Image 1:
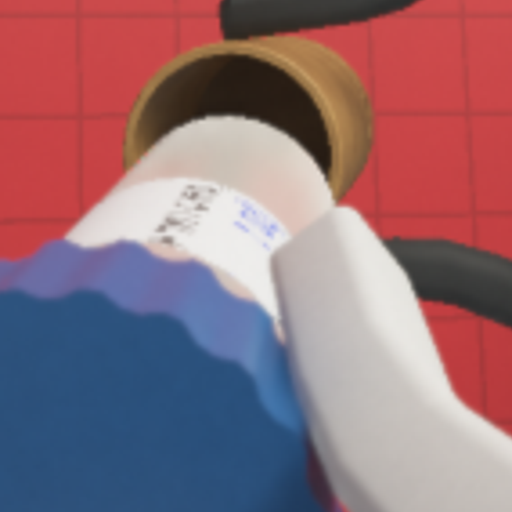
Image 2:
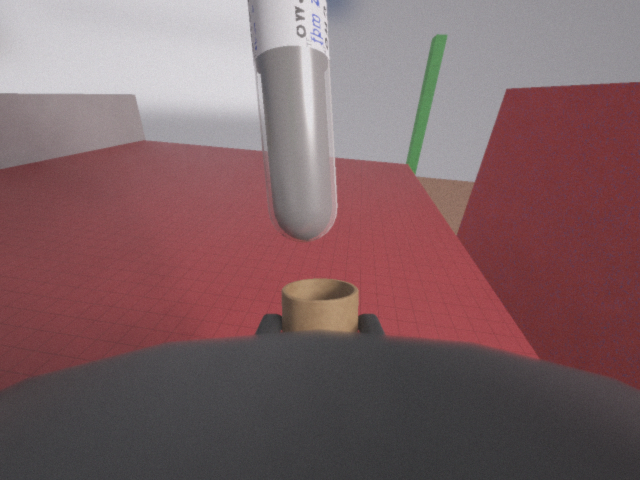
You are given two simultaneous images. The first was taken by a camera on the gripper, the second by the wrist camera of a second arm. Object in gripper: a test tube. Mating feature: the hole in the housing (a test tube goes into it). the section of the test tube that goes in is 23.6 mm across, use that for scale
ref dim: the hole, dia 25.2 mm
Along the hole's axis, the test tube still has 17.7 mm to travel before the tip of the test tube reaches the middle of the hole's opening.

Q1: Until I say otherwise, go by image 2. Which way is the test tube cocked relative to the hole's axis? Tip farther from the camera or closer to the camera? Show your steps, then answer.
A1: If it were straight, the test tube would be seen about 83° from end-on
It's seen about 80° from end-on
Its rear end leans 83 - 80 = 3° closer to the camera, so its tip points farther from the camera
Final answer: Farther
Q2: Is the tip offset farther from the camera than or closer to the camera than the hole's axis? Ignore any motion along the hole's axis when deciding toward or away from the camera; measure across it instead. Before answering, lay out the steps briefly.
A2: Tip at [305, 241], hole at [320, 288]
Gap along the axis ≈ 17.7 mm
Pushed straight in, it lands at [305, 290]
Its miss has a component of 2.0 px closer to the camera
Scale that way ≈ 0.84 px/mm
Offset = 2.0 / 0.84 = 2.4 mm
Final answer: Closer
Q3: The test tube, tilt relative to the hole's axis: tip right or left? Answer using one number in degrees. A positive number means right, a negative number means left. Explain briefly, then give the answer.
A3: Tip at [305, 241]
50 mm back along its center line: [293, 86]
If it were straight, that would be at [304, 89]
The difference has a component of 10.5 px left
At about 3.11 px/mm, that's 10.5 / 3.11 = 3.4 mm
Its rear end leans asin(3.4 / 50) = 4° that way, so its tip points right
Final answer: 4
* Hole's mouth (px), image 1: [230, 154]
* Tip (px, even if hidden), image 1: [236, 208]
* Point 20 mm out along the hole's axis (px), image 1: [206, 168]
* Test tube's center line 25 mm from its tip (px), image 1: [216, 249]
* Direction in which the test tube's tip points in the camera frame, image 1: [0.16, 0.03, 0.99]
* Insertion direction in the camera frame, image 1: [0.22, 0.09, 0.97]
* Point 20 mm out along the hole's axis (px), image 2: [320, 234]
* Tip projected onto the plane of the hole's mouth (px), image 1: [256, 193]
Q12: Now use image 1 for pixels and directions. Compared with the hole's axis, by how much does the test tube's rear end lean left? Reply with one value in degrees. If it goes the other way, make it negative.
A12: -3
